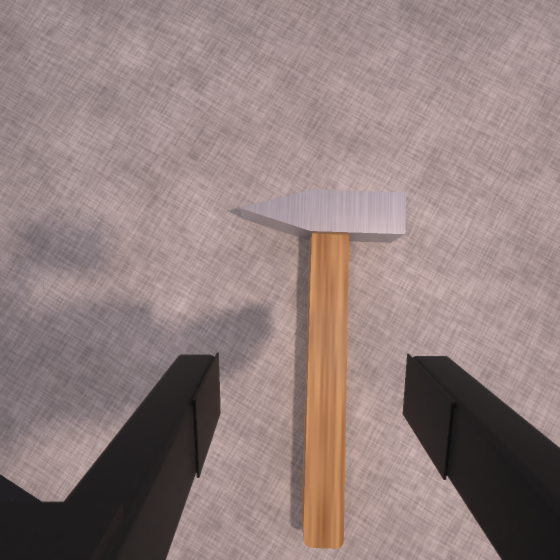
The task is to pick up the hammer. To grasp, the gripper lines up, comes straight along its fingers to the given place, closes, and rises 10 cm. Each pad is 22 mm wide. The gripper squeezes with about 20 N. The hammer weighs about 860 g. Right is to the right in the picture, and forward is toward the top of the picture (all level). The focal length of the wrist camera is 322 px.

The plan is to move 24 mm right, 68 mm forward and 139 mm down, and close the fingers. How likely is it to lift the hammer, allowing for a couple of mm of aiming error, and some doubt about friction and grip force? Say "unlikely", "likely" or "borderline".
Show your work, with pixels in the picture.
Open fingertips: (286, 254) and (366, 254)
Their height above the table: 16 mm
Way in: clear.
The fingers overlap it by 11 mm from their tips.
Width at the pads: 29 mm
Once gripped, the pads press on it head-on.
Weight: about 860 g
Center of mass: (333, 234)
The pads can hold that.
Answer: likely
